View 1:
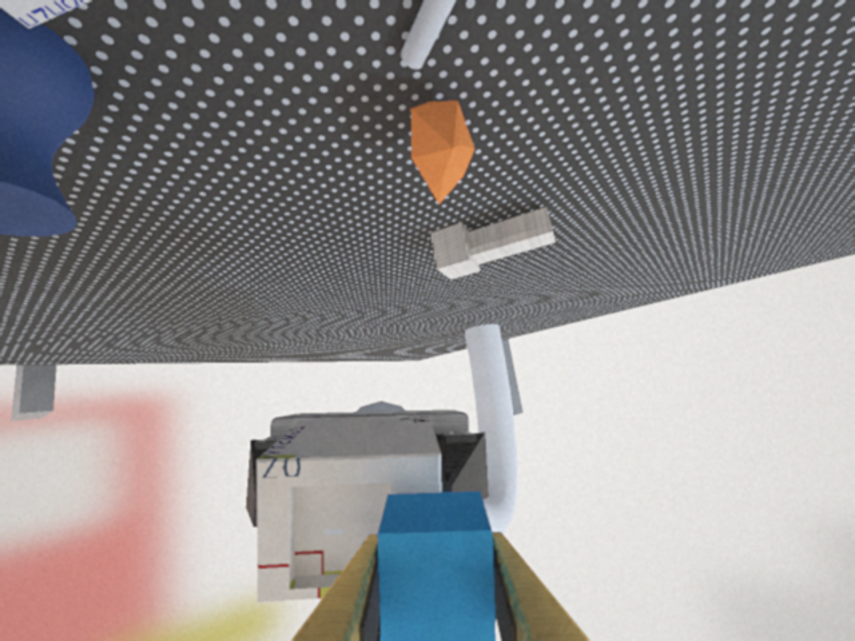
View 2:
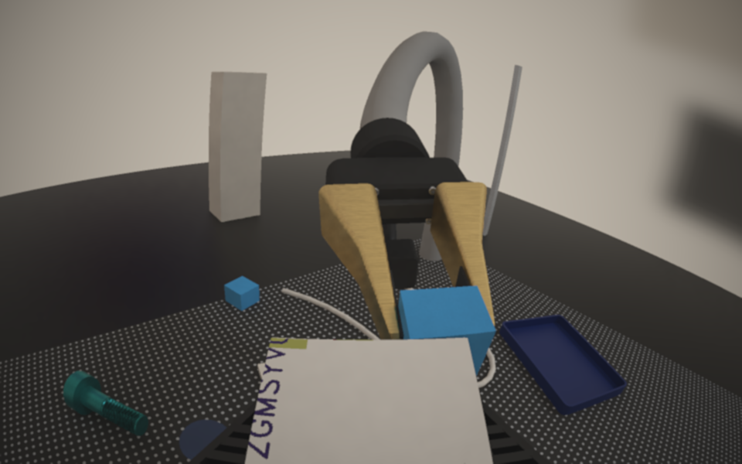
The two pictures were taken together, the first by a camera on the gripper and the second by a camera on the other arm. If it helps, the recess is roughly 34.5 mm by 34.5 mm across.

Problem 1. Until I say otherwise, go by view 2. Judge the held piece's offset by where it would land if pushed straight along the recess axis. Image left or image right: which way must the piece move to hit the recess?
Image left
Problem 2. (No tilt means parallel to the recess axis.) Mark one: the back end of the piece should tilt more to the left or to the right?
right
